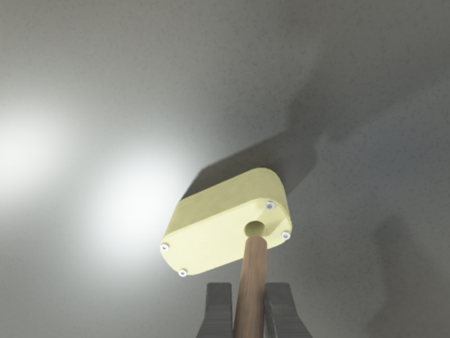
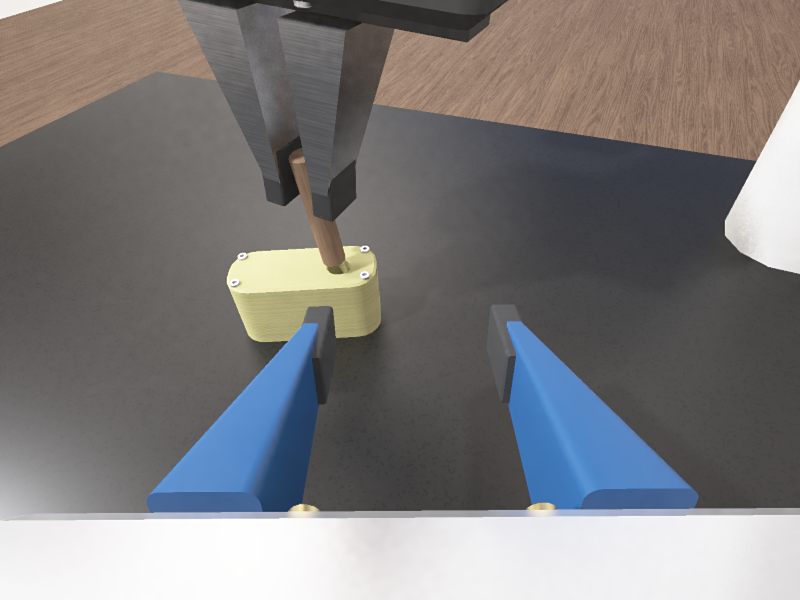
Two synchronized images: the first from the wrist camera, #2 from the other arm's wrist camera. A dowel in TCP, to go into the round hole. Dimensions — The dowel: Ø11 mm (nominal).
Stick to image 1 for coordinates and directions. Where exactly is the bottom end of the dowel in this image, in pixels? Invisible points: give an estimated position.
(256, 243)
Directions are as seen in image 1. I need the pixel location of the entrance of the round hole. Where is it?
(255, 230)
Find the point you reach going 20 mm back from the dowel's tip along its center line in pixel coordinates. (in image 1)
(253, 273)
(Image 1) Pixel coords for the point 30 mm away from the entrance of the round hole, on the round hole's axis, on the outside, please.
(256, 273)
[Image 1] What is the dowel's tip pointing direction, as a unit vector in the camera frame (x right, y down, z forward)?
[0.15, -0.46, 0.87]
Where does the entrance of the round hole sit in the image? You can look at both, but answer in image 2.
(338, 266)
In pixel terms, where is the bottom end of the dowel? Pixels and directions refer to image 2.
(334, 260)
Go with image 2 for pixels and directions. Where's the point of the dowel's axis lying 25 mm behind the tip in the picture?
(321, 217)
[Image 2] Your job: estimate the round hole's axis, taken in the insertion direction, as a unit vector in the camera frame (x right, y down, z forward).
[0.04, 0.70, 0.71]
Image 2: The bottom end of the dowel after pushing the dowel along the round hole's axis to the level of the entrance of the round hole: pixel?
(336, 270)
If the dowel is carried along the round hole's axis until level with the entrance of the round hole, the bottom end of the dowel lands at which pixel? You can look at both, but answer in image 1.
(256, 235)
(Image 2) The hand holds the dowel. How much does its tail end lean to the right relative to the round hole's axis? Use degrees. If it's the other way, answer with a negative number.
-5
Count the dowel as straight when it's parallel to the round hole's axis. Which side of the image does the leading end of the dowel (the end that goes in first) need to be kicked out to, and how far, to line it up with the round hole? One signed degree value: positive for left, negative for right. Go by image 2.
5°
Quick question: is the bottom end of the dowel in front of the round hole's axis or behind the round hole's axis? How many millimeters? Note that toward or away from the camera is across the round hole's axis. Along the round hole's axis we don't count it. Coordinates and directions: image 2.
in front, 3 mm
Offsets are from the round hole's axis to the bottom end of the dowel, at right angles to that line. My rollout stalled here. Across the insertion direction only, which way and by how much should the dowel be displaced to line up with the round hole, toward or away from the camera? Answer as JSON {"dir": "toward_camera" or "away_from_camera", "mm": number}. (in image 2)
{"dir": "away_from_camera", "mm": 3}
